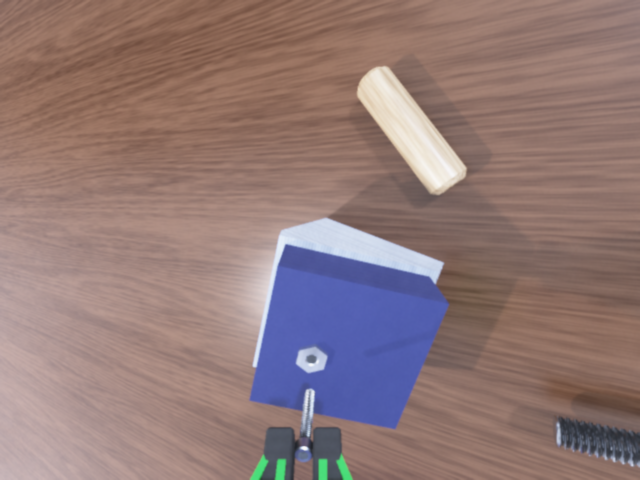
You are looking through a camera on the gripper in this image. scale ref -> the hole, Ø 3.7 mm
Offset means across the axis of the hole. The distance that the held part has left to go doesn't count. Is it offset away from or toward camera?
Away
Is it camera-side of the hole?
No.
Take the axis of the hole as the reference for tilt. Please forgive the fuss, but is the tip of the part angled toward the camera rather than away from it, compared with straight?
No
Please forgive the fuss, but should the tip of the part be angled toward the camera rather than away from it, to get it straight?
Yes
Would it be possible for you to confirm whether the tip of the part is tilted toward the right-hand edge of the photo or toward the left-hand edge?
It is tilted toward the right-hand edge.
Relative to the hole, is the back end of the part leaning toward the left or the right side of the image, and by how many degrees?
Toward the left side, 2.0 degrees
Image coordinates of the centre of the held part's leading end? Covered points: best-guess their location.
(310, 392)
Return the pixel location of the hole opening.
(311, 360)
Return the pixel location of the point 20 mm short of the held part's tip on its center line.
(303, 454)
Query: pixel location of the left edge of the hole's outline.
(305, 359)
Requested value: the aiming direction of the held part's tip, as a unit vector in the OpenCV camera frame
[0.05, -0.28, 0.96]
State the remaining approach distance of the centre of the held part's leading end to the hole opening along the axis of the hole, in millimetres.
8.5 mm
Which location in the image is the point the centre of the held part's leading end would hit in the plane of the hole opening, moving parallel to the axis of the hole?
(311, 372)
